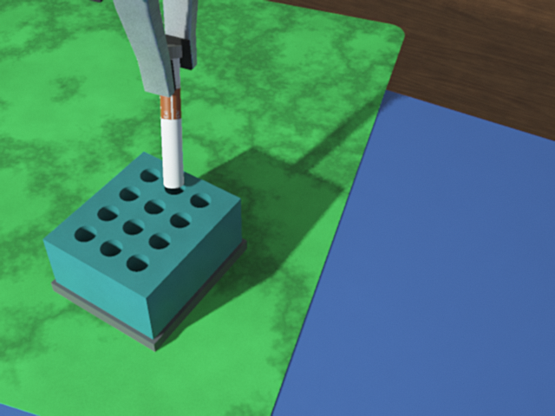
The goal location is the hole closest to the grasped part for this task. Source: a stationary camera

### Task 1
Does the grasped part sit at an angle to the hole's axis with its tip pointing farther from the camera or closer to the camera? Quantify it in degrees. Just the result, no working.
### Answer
closer, 29°
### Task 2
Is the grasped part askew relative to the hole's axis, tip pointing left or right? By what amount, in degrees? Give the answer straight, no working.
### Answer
left, 4°
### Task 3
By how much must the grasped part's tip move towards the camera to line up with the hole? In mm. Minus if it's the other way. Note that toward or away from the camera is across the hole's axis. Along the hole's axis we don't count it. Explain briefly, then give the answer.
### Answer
Tip at (174, 185), hole at (174, 187)
Gap along the axis ≈ 2.4 mm
Pushed straight in, it lands at (174, 188)
Its miss has a component of 0.9 px closer to the camera
Scale that way ≈ 1.33 px/mm
Offset = 0.9 / 1.33 = 0.7 mm
Answer: -0.7
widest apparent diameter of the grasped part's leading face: 18 px
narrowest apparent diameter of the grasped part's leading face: 5 px
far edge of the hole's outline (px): (174, 180)
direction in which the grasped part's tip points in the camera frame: [-0.01, 0.95, 0.31]
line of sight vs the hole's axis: 45°
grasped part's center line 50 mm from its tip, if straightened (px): (165, 111)
